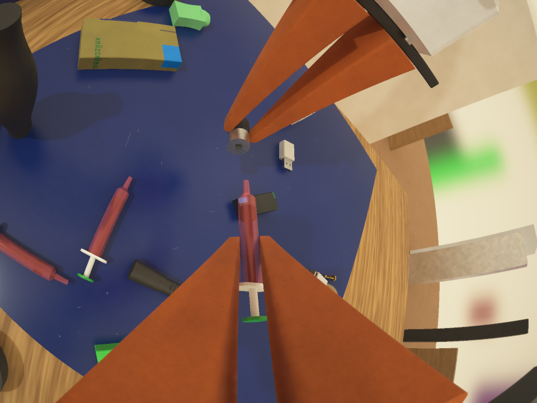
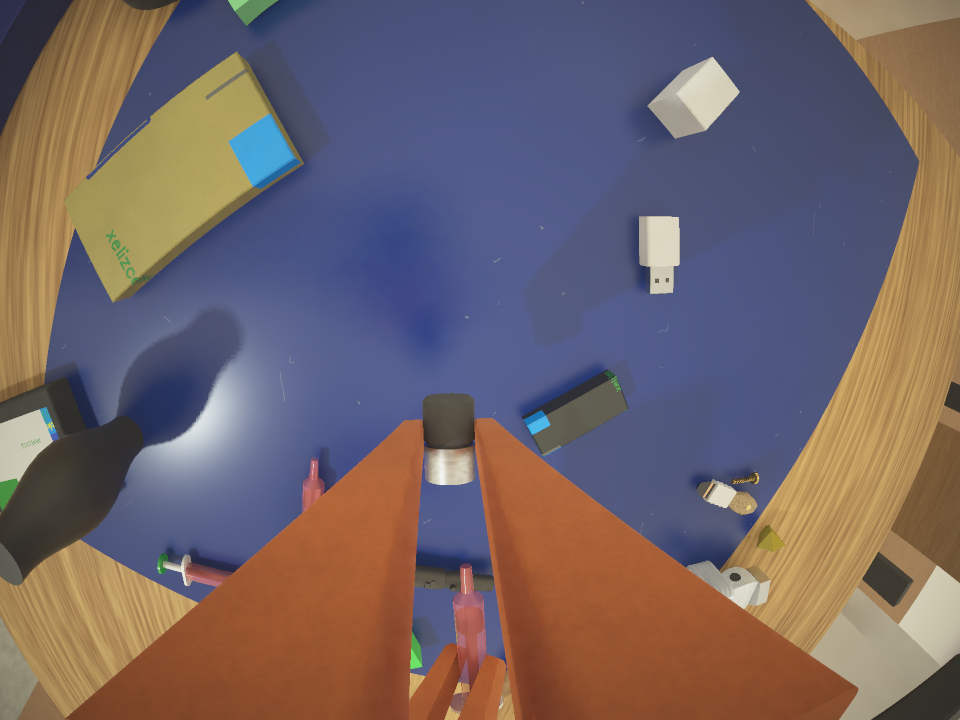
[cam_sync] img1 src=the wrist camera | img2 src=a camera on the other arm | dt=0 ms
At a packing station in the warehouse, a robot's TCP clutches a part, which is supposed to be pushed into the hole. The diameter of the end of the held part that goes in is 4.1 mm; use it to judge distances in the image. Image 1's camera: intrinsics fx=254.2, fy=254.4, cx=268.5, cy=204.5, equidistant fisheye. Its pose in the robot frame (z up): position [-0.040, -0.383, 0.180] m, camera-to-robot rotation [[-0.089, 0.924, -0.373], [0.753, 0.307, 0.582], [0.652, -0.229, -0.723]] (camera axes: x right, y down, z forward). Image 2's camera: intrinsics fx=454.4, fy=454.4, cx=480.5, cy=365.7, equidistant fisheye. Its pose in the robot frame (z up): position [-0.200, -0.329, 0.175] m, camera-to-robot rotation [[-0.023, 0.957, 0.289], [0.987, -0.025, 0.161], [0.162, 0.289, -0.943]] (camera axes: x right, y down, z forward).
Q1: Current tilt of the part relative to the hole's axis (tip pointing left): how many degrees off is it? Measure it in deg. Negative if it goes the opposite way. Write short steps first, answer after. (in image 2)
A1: Tip at (465, 565)
30 mm back along its center line: (471, 641)
If it were straight, that would be at (468, 642)
The difference has a component of 2.9 px right
At about 3.05 px/mm, that's 2.9 / 3.05 = 1.0 mm
Its rear end leans asin(1.0 / 30) = 2° that way, so its tip points left
So: 2
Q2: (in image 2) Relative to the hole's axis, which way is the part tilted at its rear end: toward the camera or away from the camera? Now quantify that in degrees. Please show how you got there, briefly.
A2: Tip at (465, 565)
30 mm back along its center line: (471, 641)
If it were straight, that would be at (468, 642)
The difference has a component of 0.0 px away from the camera
At about 1.76 px/mm, that's 0.0 / 1.76 = 0.0 mm
Its rear end leans asin(0.0 / 30) = 0° that way
So: 0°
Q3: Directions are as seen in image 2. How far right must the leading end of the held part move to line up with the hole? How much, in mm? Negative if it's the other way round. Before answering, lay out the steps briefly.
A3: Tip at (465, 565), hole at (450, 477)
Gap along the axis ≈ 28.1 mm
Pushed straight in, it lands at (463, 479)
Its miss has a component of 12.8 px right
Scale that way ≈ 3.47 px/mm
Offset = 12.8 / 3.47 = 3.7 mm
So: -3.7
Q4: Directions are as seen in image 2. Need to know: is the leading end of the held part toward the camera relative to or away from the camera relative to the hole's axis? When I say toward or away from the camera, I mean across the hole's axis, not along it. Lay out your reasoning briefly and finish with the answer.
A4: Image 2: tip at (465, 565), hole at (450, 477)
Image 1: tip at (245, 181), hole at (238, 146)
Let g be the gap along the axis, d the offset away from image 2's camera, and s the offset to the right in image 2
s ≈ 3.7 mm
In image 2 it looks 27.6 mm out along the axis: 0.96 g - 0.29 d = 27.6
In image 1 it looks 19.5 mm out along the axis: 0.7 g + 0.62 d + 0.35 s = 19.5
Solving: g = 28.1 mm, d = -2.3 mm
So: toward
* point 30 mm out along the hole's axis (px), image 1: (238, 184)
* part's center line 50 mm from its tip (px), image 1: (251, 266)
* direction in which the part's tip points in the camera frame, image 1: [-0.10, -0.85, 0.52]
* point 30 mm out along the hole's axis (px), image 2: (453, 567)
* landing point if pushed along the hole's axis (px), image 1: (245, 146)
